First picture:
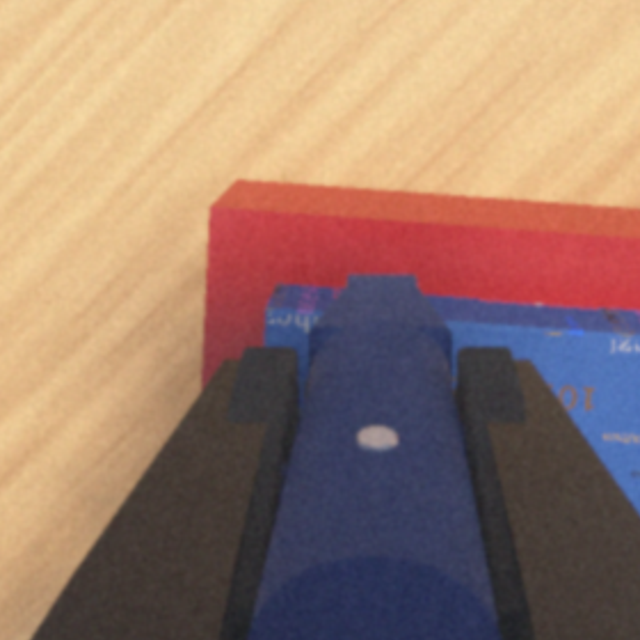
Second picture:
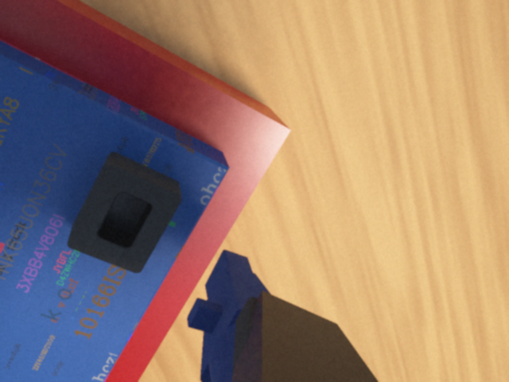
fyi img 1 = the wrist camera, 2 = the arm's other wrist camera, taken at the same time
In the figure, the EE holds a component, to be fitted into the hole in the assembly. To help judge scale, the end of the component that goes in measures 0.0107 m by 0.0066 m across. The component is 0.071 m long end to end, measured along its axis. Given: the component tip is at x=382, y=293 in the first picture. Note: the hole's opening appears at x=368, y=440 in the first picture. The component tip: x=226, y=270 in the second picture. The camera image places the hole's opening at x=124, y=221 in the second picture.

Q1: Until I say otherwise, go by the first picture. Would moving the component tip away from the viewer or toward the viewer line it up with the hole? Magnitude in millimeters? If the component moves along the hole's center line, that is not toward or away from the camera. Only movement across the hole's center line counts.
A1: away, 25.8 mm

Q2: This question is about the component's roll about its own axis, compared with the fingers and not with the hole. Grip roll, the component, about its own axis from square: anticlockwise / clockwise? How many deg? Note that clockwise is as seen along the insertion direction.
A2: 0 degrees

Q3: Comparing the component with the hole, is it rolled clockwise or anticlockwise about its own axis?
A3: anticlockwise

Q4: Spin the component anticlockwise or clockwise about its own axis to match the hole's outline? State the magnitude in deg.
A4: clockwise, 4 degrees

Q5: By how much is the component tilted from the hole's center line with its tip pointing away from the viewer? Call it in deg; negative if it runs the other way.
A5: 0

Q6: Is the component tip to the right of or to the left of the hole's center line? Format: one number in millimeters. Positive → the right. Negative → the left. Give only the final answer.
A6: 1.0
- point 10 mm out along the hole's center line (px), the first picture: x=366, y=475
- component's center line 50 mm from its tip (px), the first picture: x=378, y=478
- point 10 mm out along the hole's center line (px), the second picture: x=122, y=242
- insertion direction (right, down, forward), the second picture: [-0.19, -0.38, 0.91]
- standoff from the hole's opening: 2.7 mm
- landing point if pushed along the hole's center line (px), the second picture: x=224, y=264
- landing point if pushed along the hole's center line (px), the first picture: x=382, y=287
